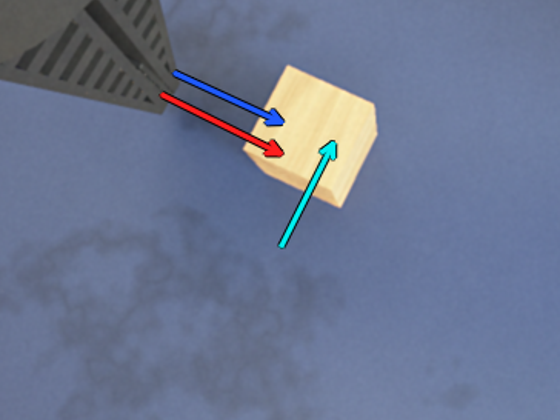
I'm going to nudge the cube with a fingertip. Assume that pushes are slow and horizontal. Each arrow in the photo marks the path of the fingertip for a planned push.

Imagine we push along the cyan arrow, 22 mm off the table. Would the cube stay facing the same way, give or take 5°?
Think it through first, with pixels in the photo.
The push goes from [281, 245] to [333, 143].
In the photo, it goes mostly up.
The center of mass is at [315, 141]. Projected to the push's height, it's at [312, 133].
The push's line passes right of the center of mass.
Pushing up, right of the center of mass, turns it counterclockwise.
Answer: No
